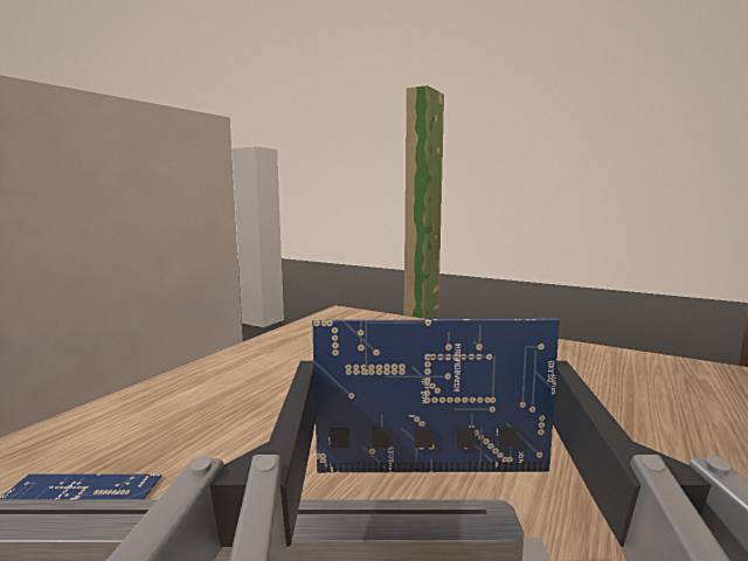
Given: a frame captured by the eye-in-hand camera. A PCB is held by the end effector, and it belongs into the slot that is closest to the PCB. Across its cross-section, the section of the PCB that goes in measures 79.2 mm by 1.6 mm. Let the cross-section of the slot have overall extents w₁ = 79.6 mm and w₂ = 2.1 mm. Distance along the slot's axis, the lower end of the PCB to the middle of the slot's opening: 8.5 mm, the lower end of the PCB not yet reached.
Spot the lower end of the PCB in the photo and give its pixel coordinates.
(433, 471)
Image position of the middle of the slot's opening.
(364, 511)
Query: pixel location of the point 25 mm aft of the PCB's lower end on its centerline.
(434, 403)
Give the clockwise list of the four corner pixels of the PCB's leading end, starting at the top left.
(322, 470), (542, 469), (544, 472), (322, 473)
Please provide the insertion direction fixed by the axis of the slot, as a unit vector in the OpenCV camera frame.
[0.00, 0.98, 0.18]
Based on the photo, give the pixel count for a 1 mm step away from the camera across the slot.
2.2
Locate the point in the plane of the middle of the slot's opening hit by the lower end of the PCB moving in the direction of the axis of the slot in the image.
(432, 493)
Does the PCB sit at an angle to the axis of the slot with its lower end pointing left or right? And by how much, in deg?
0 degrees
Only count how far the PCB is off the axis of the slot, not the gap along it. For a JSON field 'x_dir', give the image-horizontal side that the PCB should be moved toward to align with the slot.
left
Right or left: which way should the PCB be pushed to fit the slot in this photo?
It should be pushed to the left.
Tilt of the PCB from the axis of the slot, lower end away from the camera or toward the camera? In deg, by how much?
0 degrees
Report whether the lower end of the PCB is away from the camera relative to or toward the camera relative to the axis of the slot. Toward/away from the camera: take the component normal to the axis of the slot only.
Away
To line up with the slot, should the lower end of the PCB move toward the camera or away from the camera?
Toward
